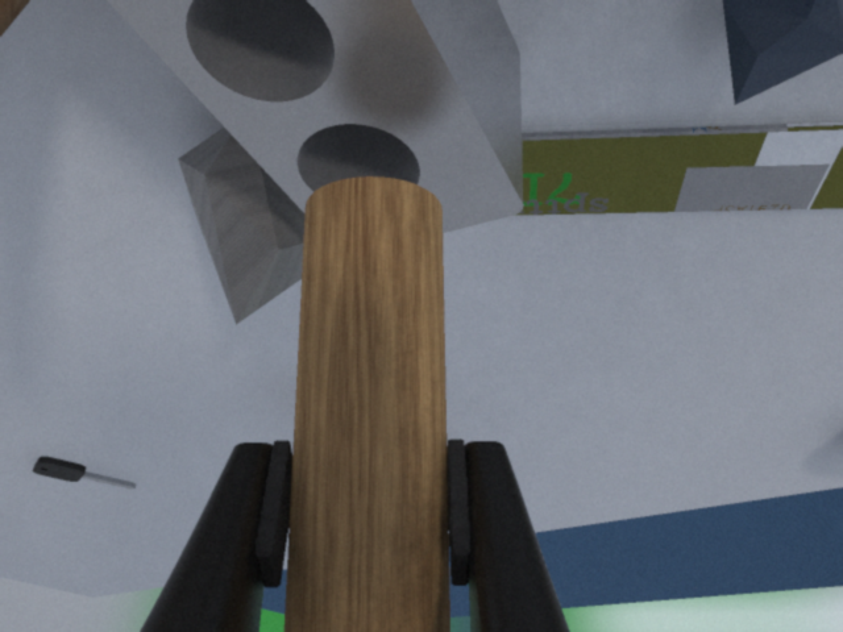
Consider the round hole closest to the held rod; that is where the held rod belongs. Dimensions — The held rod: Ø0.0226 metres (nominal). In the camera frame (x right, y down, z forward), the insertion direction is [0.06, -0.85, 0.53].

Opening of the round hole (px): (358, 170)
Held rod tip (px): (374, 211)
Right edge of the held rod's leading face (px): (441, 215)
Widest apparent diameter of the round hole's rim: 124 px
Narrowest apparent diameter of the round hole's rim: 84 px
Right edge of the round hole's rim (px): (419, 179)
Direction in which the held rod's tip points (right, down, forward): [-0.01, -0.94, 0.34]
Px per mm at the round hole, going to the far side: 3.7
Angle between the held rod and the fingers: 29 degrees
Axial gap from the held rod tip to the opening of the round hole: 16 mm
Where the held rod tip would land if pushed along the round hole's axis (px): (382, 141)
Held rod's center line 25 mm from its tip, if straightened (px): (358, 342)
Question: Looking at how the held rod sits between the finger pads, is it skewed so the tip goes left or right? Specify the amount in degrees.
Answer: 0 degrees
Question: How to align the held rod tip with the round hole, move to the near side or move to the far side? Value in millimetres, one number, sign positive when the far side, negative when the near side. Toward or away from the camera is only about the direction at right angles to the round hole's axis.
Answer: +8
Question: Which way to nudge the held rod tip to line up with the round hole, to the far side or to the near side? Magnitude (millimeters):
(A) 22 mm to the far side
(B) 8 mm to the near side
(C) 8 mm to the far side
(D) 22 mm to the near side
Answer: C
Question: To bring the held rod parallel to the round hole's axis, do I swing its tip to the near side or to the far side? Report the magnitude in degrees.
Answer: 12 degrees to the far side
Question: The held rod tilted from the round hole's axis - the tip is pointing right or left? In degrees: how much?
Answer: 6 degrees left
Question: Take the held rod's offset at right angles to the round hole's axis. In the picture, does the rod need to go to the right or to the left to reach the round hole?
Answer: It needs to go to the left.
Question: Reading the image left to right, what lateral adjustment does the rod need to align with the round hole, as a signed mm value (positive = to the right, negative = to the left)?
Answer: -4 mm
